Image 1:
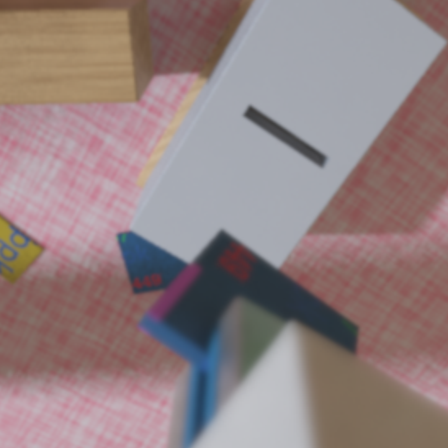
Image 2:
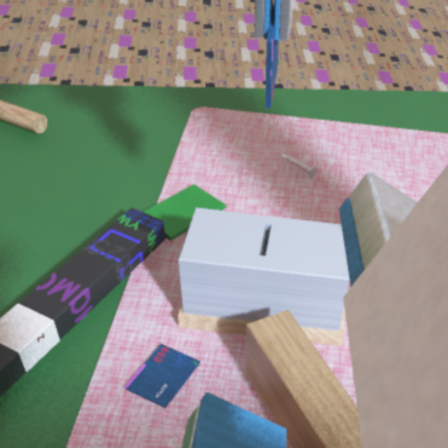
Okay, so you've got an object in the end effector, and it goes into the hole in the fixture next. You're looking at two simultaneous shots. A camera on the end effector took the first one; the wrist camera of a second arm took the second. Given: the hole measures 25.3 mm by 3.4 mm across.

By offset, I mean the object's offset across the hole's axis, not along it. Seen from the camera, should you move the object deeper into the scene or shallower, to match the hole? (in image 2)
Deeper
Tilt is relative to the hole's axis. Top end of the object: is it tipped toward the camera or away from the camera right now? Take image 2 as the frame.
toward
